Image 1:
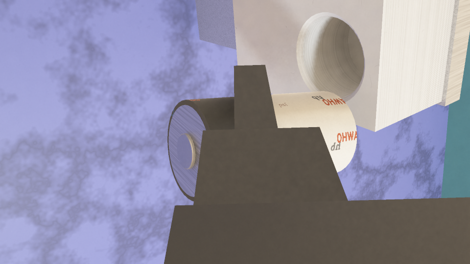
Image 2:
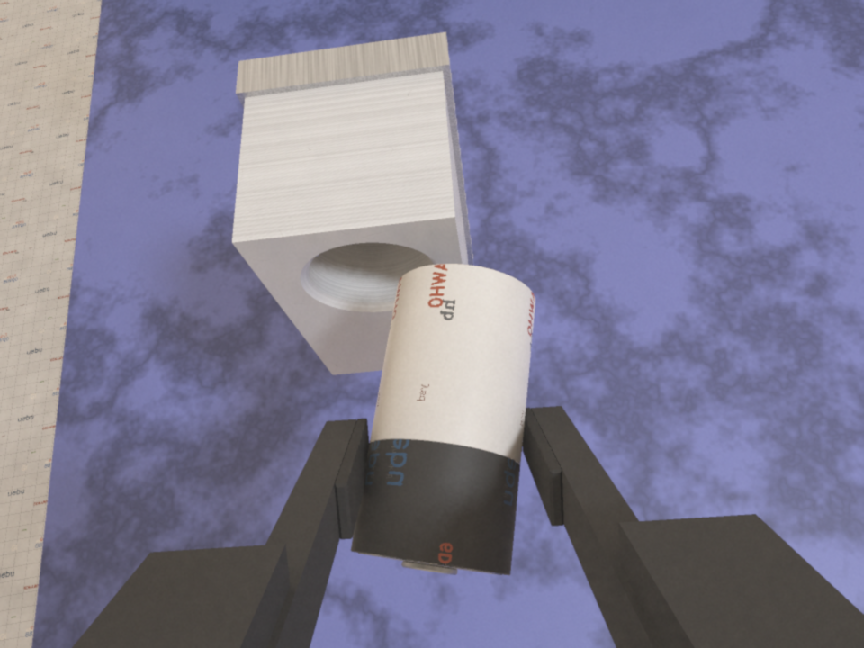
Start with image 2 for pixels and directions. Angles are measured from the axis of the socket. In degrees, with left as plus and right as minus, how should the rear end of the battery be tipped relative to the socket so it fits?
-11°
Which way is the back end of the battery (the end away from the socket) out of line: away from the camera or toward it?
Away from the camera
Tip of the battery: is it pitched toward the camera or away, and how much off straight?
Toward, 4°
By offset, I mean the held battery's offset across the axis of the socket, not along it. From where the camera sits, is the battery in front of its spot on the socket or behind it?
in front
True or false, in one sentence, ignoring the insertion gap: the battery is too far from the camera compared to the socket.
False, it is not too far from the camera.
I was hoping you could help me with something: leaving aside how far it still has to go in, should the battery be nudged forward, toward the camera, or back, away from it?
back
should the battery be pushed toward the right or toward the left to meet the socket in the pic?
toward the left
